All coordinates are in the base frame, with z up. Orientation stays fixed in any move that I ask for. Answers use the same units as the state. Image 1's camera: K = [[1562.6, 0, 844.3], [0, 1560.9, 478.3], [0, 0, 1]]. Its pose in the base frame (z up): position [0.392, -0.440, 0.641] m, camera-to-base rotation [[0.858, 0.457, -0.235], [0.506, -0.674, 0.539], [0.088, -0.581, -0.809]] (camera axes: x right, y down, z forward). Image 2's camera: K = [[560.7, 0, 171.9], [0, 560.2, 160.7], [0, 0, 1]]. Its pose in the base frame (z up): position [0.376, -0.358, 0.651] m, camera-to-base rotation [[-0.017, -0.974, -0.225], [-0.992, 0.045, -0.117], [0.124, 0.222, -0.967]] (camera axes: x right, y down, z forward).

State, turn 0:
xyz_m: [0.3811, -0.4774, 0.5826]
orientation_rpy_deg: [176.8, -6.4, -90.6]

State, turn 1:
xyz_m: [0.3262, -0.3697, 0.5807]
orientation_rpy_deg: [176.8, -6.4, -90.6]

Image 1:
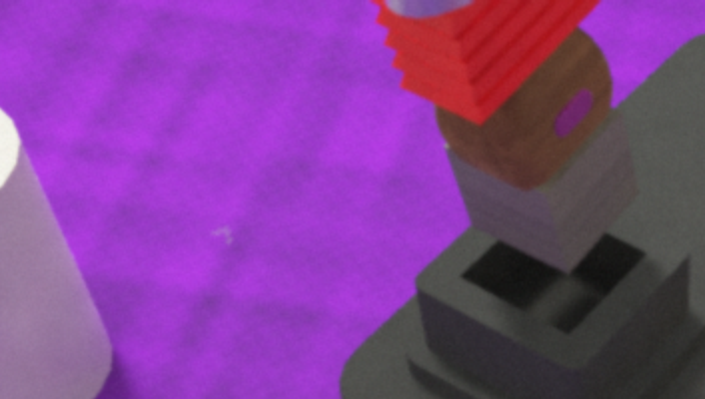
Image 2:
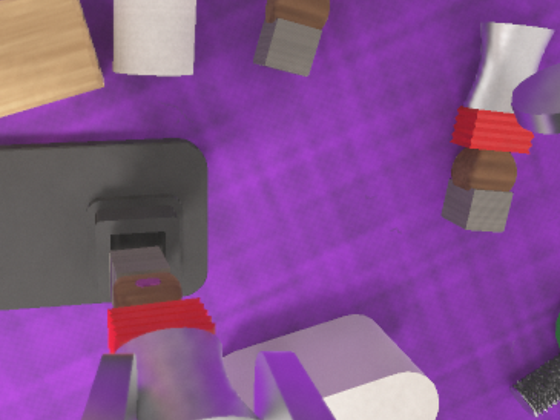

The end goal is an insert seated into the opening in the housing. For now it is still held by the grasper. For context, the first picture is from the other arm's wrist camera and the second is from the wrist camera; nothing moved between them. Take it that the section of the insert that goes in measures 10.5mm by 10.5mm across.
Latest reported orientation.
[176.8, -6.4, -90.6]

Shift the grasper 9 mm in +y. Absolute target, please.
[0.3262, -0.3607, 0.5807]
